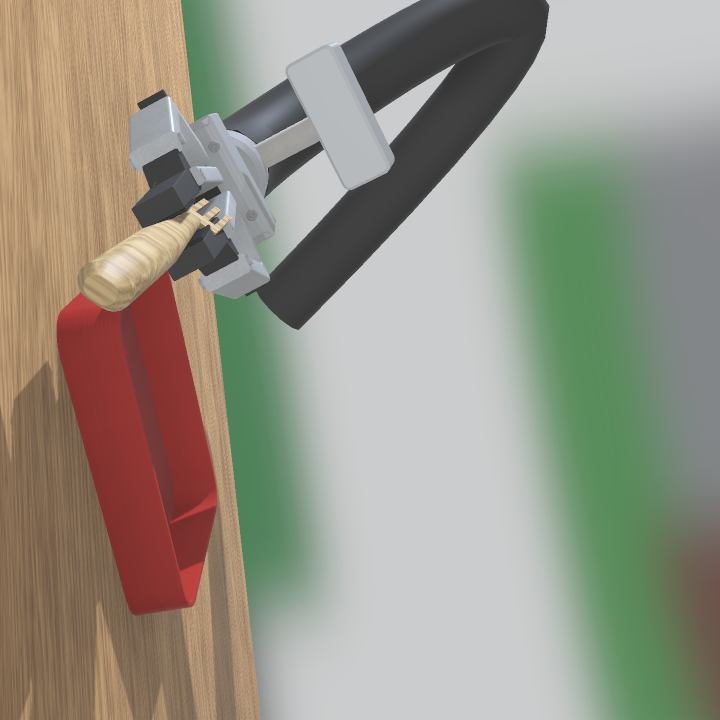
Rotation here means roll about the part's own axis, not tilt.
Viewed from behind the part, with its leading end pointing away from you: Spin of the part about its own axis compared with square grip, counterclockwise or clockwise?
clockwise
